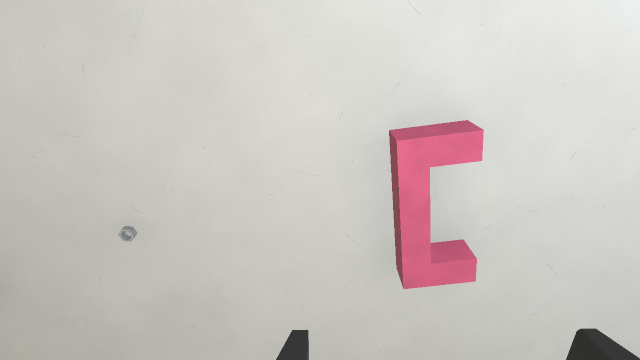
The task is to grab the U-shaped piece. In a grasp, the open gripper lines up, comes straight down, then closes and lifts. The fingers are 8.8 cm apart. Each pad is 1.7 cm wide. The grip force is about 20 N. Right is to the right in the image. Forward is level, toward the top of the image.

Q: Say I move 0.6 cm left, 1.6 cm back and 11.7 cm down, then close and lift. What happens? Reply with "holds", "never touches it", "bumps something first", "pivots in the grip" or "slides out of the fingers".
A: holds

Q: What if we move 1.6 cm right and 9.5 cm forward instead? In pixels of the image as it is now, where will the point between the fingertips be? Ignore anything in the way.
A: (565, 43)
